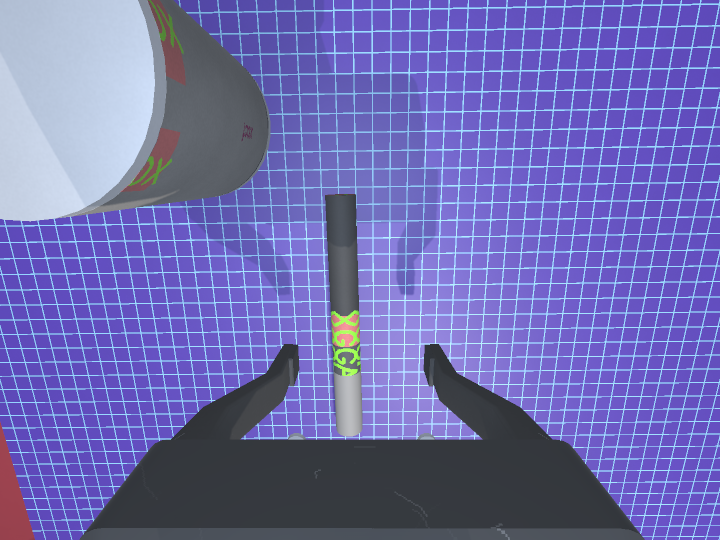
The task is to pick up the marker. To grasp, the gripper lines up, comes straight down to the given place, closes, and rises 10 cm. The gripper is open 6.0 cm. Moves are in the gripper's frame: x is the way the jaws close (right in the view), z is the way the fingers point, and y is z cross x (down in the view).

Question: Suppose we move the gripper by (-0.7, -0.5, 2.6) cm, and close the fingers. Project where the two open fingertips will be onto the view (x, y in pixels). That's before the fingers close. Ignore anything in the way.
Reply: (292, 326) and (403, 326)

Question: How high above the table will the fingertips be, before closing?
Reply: 1.6 cm

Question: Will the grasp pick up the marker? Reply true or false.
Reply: false

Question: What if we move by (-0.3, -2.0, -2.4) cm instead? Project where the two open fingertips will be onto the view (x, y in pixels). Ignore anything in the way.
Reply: (280, 341) and (429, 341)

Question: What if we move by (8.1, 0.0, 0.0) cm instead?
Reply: (467, 356) and (592, 356)

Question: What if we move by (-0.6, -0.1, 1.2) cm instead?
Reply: (291, 344) and (408, 344)

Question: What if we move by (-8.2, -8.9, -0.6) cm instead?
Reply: (83, 165) and (231, 164)

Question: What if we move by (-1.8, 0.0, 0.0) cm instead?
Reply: (261, 356) and (385, 356)

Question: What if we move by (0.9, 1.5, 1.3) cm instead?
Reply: (320, 371) and (435, 371)
